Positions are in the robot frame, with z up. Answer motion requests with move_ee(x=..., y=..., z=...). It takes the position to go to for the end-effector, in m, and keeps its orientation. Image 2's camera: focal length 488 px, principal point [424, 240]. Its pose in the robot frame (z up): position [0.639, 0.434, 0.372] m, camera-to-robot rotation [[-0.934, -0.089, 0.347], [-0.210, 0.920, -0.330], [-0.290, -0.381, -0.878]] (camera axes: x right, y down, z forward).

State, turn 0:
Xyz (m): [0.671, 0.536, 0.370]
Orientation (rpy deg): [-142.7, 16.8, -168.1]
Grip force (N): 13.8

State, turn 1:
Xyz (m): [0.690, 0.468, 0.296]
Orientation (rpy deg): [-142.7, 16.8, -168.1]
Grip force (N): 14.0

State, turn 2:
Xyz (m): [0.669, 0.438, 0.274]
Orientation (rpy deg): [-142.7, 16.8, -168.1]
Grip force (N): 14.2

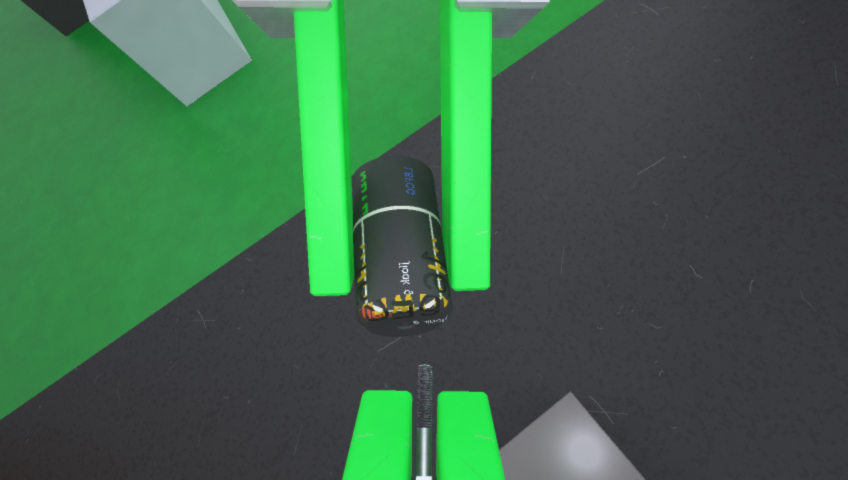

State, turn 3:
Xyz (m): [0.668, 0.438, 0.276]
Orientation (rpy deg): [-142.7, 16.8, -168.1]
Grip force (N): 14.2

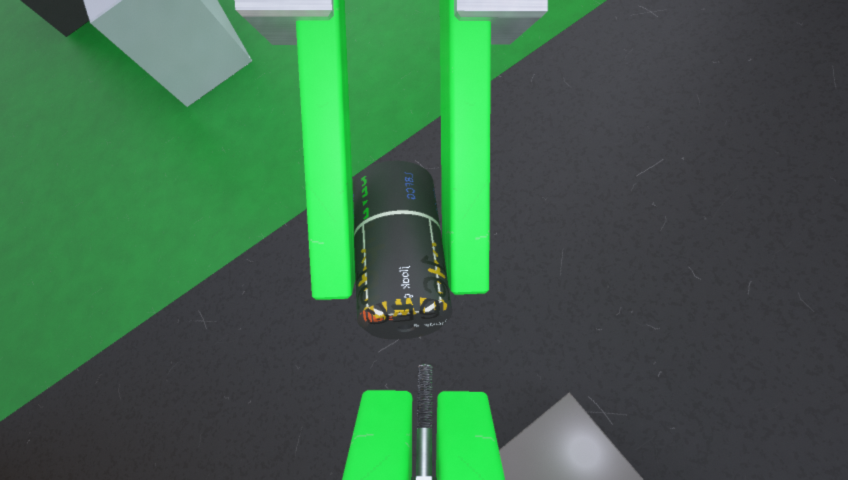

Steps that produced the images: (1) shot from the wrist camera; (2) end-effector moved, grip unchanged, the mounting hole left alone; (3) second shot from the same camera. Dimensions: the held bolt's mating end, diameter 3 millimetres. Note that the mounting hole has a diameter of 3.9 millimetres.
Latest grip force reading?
14.2 N

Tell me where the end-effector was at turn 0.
[0.671, 0.536, 0.370]

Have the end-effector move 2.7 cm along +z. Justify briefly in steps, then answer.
Now at [0.668, 0.438, 0.276]
Move by [0.000, 0.000, 0.027]
x: 0.668 + 0.000 = 0.668
y: 0.438 + 0.000 = 0.438
z: 0.276 + 0.027 = 0.303
Answer: move_ee(x=0.668, y=0.438, z=0.303)
